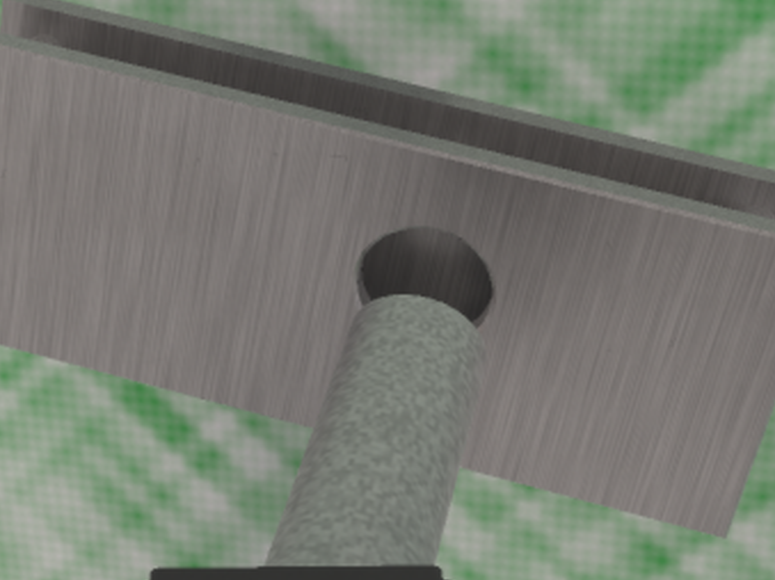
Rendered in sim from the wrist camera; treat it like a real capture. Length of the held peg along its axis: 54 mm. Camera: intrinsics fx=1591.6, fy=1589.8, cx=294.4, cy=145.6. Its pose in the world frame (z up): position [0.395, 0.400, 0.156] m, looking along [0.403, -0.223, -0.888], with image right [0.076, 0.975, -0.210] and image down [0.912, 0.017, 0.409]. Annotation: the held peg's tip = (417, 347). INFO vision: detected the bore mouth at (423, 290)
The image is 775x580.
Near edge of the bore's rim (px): (439, 232)
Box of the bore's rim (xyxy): [356, 230, 491, 349]
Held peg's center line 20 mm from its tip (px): (363, 522)
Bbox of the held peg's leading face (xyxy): [349, 294, 487, 397]
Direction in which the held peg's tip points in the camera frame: [0.27, -0.60, 0.76]
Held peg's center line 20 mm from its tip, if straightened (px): (381, 482)
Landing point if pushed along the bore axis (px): (447, 236)
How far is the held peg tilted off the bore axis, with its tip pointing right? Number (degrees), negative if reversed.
+1.4
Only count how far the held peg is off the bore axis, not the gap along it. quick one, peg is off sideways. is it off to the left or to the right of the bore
to the right
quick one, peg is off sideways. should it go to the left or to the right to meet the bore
to the left
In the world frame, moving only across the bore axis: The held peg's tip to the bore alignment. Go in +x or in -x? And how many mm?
+x, 6 mm
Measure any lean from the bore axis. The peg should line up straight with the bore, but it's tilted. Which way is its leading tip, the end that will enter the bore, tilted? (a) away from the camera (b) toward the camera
b
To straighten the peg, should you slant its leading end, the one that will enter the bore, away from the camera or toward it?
away
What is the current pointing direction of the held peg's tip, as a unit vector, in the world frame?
[-0.22, 0.09, -0.97]
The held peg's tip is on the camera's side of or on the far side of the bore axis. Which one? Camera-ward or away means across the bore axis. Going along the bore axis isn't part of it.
Camera's side
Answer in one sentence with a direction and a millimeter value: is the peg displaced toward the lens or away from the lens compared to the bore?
It is displaced 7 mm toward the lens.
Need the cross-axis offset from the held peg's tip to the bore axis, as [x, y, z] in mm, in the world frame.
[6.3, -2.7, 0.0]
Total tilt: 13.6°
